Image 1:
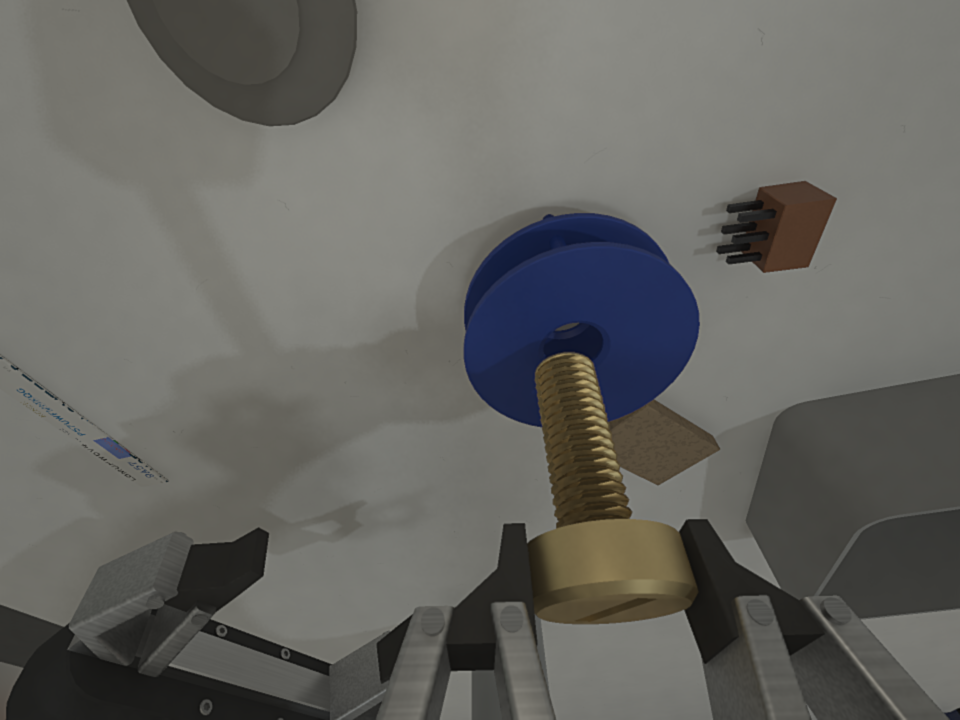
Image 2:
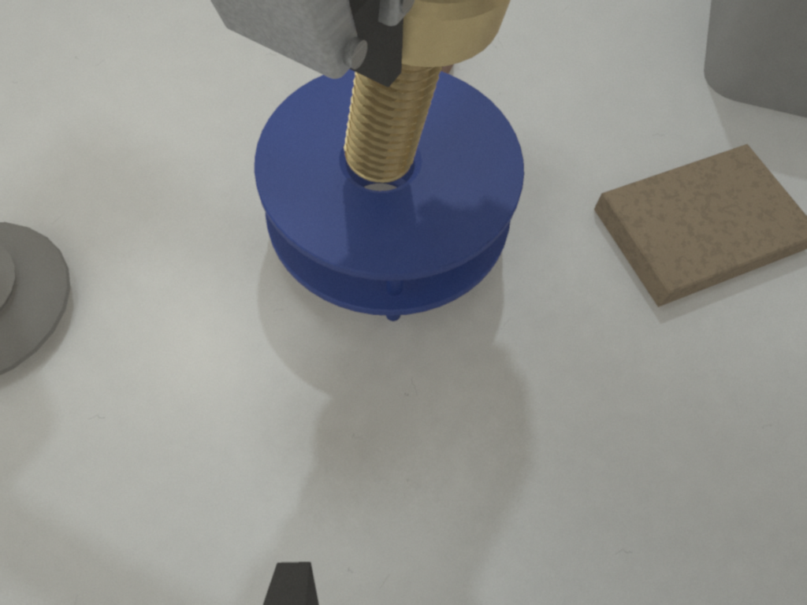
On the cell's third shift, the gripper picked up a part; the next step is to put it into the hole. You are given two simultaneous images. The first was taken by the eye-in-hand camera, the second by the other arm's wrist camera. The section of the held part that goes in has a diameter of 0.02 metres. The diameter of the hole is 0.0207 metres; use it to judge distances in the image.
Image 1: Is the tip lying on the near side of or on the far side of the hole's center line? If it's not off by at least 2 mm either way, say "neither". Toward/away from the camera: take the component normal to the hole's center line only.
neither

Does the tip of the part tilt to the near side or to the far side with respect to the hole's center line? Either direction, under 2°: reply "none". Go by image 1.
near side

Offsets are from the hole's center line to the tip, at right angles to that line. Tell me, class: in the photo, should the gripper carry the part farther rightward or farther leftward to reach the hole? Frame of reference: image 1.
It should carry it farther rightward.

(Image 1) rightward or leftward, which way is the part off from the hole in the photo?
leftward

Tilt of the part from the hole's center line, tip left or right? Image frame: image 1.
right

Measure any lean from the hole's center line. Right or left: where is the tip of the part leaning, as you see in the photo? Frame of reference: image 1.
right

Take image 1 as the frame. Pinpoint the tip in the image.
(563, 370)

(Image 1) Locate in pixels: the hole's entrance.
(574, 349)

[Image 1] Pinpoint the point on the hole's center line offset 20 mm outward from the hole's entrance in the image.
(586, 391)

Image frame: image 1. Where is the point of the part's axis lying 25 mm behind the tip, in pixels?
(576, 435)

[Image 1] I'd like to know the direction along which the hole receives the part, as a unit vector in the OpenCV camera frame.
[-0.02, -0.65, 0.76]

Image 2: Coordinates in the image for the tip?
(378, 155)

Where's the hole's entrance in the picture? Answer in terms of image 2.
(380, 159)

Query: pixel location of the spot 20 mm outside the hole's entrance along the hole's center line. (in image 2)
(381, 111)

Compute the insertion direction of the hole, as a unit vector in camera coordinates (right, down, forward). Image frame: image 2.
[-0.04, 0.46, 0.89]

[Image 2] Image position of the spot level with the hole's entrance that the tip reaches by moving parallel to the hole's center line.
(378, 173)

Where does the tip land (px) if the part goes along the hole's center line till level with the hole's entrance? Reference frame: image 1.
(559, 354)

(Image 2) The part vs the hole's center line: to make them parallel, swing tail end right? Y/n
no

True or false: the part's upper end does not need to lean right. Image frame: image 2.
true

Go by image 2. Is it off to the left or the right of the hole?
left

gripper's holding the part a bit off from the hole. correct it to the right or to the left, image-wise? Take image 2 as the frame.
to the right
